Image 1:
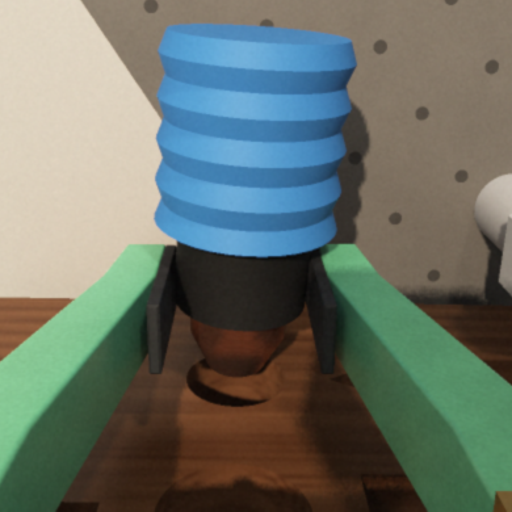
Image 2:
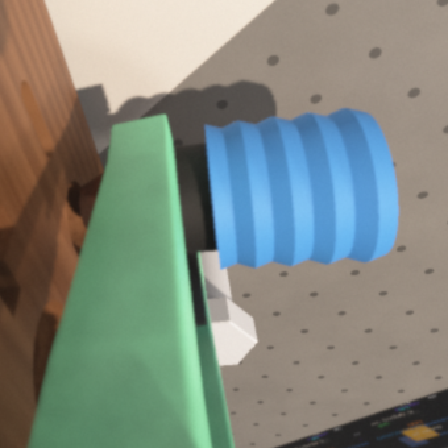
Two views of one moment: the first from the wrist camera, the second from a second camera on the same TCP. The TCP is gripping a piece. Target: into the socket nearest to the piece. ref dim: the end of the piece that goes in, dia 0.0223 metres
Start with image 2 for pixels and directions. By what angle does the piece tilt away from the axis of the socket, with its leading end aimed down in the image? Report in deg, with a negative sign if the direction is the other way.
-4
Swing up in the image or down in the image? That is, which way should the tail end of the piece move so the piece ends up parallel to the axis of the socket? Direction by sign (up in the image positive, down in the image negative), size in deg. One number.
4
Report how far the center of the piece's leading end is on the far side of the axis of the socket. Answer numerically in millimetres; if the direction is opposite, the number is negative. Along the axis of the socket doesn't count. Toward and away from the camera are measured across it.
3.4
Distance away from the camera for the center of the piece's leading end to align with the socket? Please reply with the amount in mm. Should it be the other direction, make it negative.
-3.4
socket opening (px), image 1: (235, 377)
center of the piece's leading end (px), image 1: (235, 361)
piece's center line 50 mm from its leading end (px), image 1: (249, 160)
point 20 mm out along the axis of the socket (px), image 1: (237, 299)
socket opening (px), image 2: (80, 220)
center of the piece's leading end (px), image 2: (86, 207)
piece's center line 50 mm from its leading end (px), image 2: (263, 191)
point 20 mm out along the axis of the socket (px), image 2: (148, 210)
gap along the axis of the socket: 1.5 mm
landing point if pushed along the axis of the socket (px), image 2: (81, 207)
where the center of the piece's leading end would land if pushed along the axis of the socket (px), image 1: (235, 366)
